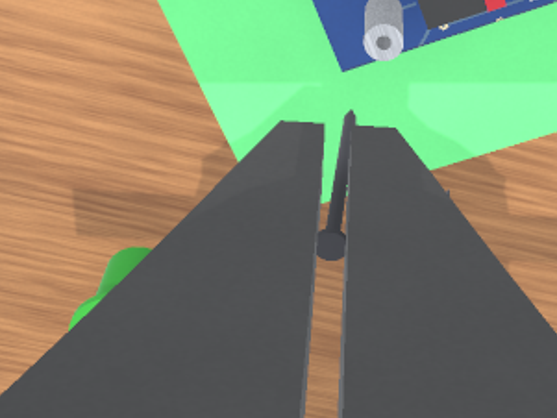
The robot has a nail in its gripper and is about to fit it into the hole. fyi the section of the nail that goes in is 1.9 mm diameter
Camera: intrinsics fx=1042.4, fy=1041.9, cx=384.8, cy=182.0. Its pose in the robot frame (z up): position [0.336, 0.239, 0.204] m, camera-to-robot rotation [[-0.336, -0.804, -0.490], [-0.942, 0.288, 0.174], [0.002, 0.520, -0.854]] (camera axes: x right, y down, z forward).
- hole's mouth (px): [383, 42]
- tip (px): [351, 110]
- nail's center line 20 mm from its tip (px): [341, 177]
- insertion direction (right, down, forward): [0.00, -0.52, 0.85]
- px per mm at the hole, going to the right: 6.3
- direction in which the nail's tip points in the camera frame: [0.04, -0.52, 0.86]
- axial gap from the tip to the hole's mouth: 12 mm
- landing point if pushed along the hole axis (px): [353, 74]
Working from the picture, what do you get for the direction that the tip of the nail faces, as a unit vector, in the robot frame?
[-0.02, -0.04, -1.00]
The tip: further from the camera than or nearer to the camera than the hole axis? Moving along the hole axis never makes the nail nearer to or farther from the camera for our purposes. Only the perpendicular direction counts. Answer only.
further
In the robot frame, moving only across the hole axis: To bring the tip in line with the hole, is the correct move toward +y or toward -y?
-y
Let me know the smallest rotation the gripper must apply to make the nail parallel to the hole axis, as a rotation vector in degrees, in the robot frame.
[2, -1, 0]
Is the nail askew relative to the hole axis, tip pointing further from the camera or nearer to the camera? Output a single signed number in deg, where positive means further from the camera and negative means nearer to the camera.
0.1
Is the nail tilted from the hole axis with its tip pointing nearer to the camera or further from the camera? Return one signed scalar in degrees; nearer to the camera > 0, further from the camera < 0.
-0.1
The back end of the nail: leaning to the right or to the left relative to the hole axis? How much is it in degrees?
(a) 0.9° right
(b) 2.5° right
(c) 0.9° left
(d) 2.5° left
d
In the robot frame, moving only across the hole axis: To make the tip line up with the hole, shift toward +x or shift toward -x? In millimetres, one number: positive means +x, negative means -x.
4
